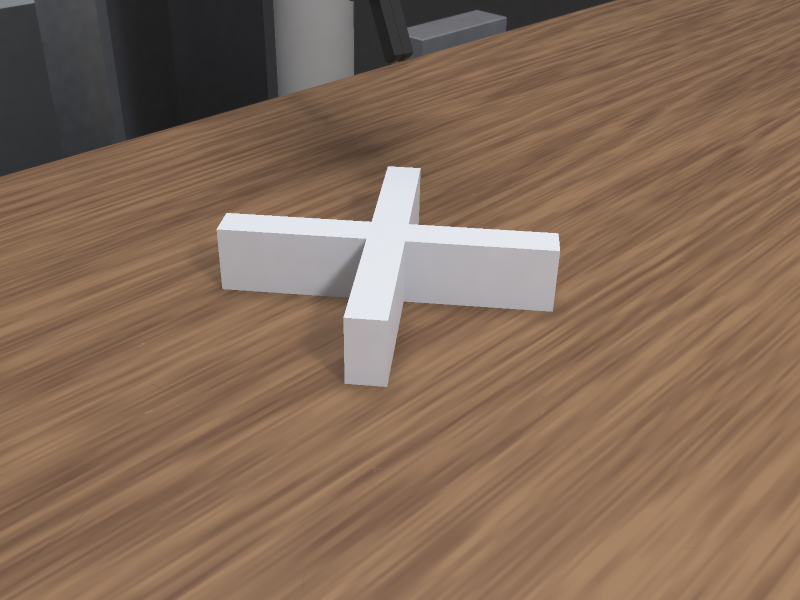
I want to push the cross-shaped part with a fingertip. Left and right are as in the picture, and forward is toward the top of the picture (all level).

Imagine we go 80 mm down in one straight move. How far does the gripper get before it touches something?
About 69 mm
